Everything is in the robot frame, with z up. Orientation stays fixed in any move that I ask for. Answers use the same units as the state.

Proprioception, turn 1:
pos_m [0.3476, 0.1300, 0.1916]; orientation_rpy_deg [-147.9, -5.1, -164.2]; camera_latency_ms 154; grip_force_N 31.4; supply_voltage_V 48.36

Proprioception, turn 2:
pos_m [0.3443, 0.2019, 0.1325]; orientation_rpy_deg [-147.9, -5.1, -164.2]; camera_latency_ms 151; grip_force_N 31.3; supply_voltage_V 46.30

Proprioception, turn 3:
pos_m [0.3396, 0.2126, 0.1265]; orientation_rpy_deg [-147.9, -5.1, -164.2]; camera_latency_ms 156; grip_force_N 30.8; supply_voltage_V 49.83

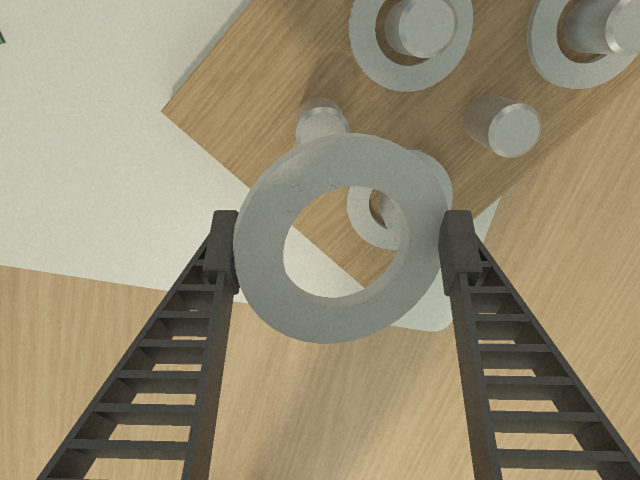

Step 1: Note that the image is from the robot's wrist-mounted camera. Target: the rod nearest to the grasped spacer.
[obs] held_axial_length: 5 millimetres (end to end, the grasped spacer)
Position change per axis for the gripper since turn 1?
[-0.0080, 0.0826, -0.0651]
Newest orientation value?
[-147.9, -5.1, -164.2]
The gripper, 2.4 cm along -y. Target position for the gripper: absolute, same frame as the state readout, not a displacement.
[0.3396, 0.1886, 0.1265]
